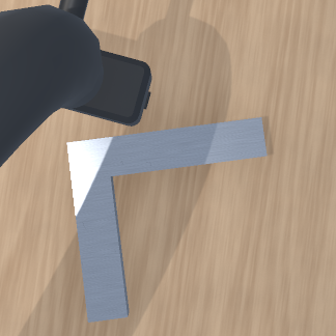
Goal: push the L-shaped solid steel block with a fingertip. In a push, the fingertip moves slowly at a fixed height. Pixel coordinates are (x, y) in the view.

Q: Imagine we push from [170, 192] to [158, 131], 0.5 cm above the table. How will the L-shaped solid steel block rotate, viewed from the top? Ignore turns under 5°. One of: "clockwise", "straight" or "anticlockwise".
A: anticlockwise

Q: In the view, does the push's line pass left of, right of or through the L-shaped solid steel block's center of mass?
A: Right of it

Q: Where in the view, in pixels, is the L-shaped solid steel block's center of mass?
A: [139, 189]

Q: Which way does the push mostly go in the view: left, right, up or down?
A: up
